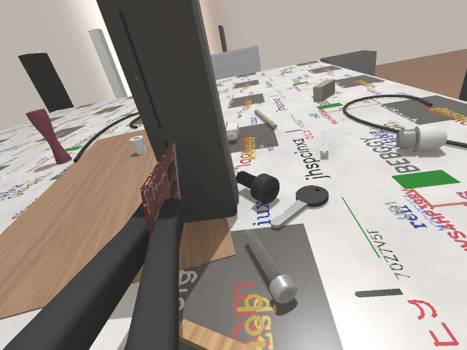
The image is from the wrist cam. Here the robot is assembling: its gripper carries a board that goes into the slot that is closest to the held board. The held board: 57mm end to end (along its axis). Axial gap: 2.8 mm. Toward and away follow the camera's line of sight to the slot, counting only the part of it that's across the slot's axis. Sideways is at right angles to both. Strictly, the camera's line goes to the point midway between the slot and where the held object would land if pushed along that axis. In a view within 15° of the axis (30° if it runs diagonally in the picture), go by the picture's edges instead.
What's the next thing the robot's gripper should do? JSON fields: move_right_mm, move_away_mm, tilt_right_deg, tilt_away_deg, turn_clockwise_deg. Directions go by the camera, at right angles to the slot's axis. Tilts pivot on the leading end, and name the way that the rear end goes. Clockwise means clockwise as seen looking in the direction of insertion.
{"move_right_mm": 0.0, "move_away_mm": 0.0, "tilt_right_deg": 0, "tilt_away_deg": 0, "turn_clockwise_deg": -12}
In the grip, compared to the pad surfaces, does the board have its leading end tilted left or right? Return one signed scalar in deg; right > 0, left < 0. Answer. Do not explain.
0
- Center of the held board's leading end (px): [178, 183]
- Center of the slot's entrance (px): [178, 181]
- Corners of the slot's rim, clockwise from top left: [163, 141], [166, 140], [191, 214], [189, 214]
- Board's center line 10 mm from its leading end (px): [174, 190]
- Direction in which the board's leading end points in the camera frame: [0.02, -0.49, 0.87]
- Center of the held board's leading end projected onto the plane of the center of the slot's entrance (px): [178, 181]
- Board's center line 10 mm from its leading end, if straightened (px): [174, 190]
